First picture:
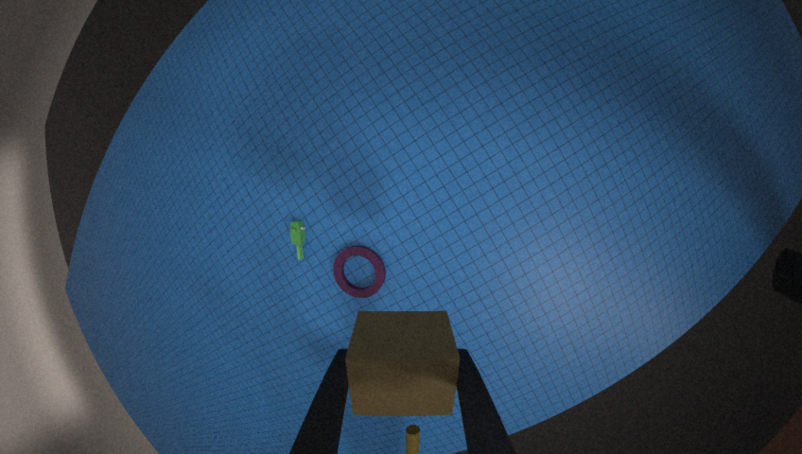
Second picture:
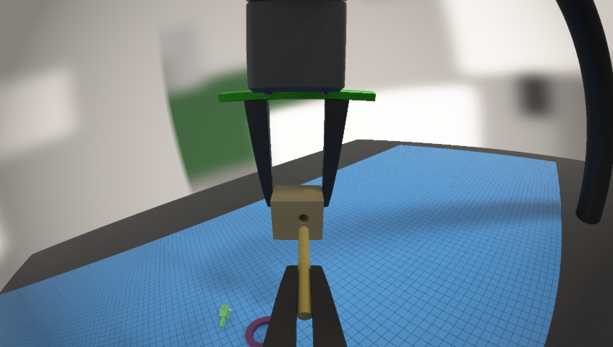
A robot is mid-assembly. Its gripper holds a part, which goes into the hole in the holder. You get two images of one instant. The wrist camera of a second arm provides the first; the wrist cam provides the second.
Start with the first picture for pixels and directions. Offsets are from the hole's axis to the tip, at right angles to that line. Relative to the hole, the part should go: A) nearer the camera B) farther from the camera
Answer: B
